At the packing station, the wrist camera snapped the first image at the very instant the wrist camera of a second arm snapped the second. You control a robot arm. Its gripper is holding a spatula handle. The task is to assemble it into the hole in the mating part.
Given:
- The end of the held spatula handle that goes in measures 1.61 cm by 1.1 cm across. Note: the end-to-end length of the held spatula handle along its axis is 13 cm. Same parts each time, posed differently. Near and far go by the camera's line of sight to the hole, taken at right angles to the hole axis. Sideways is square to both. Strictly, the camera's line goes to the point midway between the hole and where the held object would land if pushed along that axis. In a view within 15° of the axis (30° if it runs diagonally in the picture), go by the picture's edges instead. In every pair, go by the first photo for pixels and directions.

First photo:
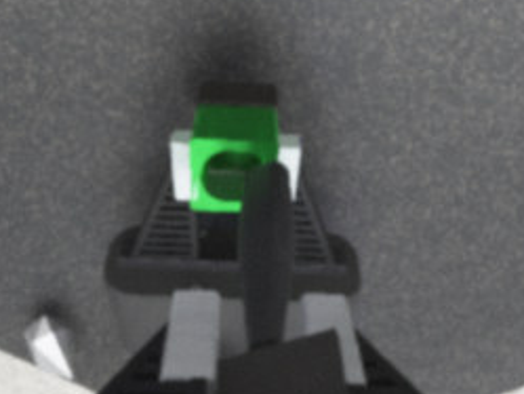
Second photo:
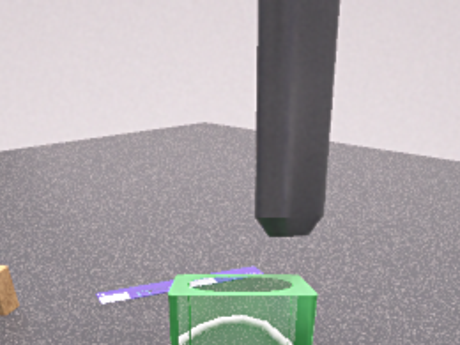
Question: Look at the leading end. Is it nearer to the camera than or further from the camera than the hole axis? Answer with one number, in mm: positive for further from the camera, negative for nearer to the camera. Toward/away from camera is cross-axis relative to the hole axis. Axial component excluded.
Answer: -5

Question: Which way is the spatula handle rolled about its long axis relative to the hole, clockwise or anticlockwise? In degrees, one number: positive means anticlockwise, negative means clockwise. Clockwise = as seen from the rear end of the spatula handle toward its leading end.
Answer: 24

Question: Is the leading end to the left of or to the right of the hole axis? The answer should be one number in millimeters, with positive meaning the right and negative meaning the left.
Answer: 11

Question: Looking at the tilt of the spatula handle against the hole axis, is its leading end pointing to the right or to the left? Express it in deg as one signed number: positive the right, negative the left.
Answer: 1

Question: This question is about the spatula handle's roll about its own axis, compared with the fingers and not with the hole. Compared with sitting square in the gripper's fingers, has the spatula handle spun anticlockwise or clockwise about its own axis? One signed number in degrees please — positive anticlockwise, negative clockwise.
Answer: 24
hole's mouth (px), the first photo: (233, 177)
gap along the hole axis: 10 mm

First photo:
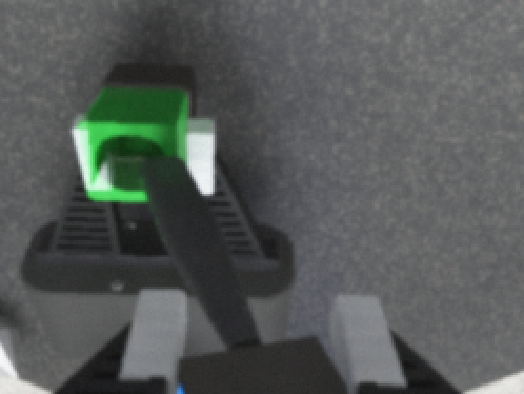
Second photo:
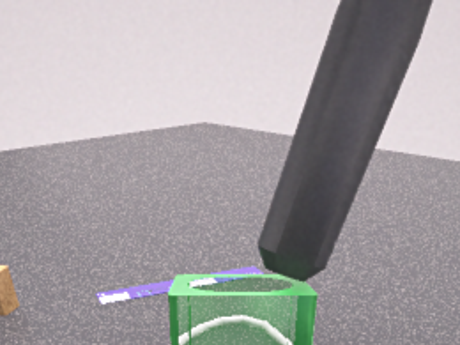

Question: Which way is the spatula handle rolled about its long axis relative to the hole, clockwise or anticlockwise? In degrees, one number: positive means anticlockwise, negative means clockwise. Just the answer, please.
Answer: -1

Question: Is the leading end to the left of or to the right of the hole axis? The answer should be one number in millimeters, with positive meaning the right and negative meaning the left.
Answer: 9

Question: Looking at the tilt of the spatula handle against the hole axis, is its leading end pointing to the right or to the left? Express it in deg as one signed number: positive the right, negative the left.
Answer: -17

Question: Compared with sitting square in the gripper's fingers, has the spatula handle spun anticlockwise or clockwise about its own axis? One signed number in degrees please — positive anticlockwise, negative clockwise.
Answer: -1
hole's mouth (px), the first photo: (131, 164)
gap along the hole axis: 2 mm

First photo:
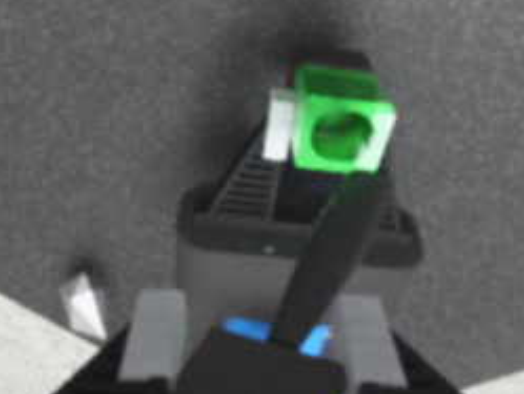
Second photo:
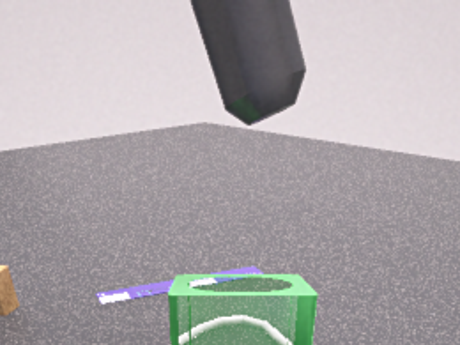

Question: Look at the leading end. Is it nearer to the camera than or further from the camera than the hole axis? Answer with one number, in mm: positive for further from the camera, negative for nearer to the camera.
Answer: 4

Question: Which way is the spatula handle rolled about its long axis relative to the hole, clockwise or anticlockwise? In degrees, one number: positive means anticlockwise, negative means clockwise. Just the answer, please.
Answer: 4

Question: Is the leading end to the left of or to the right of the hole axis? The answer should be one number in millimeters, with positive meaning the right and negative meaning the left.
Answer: 3

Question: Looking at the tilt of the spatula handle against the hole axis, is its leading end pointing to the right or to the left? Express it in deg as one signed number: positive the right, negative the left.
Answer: 18

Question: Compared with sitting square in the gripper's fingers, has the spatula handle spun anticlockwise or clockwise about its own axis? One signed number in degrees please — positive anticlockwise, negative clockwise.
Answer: 0
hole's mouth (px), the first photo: (342, 136)
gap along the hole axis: 32 mm

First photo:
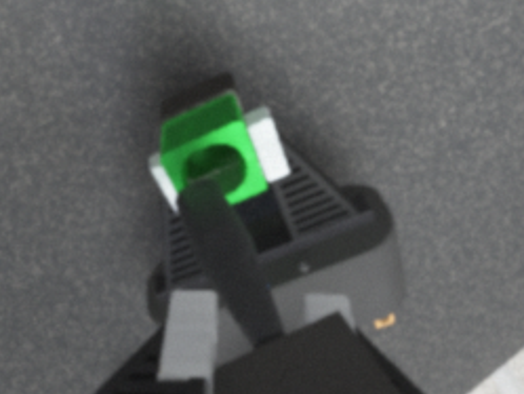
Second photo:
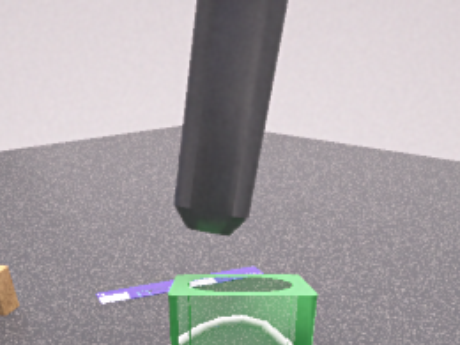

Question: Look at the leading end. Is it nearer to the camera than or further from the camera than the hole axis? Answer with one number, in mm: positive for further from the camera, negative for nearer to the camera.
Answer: 3

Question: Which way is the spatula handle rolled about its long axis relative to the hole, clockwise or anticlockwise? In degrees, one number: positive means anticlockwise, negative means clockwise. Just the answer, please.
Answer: -1

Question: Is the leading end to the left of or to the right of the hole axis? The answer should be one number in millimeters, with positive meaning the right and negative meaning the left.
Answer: -7

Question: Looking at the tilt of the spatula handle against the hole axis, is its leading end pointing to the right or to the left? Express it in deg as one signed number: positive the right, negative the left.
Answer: -9

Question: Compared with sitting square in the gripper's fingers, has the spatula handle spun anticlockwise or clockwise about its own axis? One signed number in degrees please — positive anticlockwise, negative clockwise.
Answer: 23
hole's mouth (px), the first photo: (214, 173)
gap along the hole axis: 11 mm

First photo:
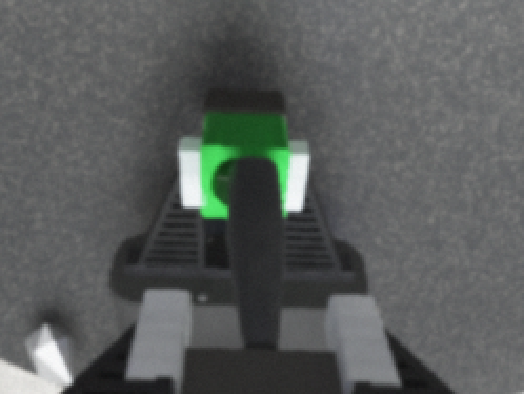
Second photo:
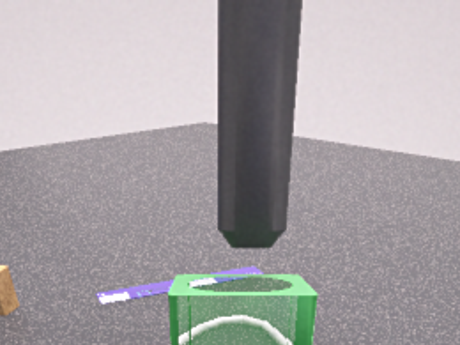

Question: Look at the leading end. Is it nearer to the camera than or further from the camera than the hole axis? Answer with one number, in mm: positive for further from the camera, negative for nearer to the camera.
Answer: -9

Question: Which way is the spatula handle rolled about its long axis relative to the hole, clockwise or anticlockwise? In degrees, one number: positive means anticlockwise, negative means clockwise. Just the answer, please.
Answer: 0

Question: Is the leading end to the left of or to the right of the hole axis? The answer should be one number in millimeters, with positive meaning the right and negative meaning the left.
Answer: 3

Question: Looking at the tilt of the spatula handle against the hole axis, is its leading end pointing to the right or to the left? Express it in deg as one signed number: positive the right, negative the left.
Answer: 0

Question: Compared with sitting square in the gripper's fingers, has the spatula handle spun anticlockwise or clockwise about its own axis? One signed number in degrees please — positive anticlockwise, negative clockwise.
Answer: 0
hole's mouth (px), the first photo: (244, 184)
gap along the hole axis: 7 mm
